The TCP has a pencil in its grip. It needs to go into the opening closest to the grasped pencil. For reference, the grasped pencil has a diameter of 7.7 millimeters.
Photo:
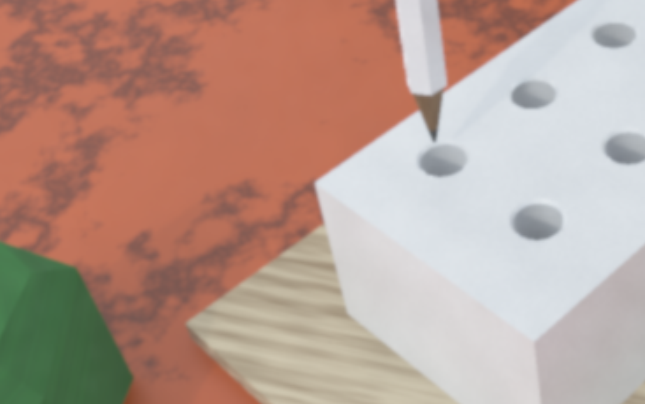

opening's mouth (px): [443, 158]
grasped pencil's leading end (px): [434, 141]
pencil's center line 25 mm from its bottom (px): [420, 34]
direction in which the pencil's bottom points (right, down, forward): [0.06, 0.80, 0.60]
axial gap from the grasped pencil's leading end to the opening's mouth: 4 mm
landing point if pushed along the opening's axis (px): [436, 154]
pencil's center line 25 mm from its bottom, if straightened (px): [417, 37]

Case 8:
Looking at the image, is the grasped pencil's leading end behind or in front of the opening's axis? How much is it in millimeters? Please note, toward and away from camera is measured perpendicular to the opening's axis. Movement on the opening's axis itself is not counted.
behind, 1 mm

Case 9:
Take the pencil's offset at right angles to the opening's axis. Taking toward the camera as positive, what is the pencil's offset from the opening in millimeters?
-1 mm

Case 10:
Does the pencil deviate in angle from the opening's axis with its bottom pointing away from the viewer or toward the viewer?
toward

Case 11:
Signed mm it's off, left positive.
1 mm

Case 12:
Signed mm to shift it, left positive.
-1 mm
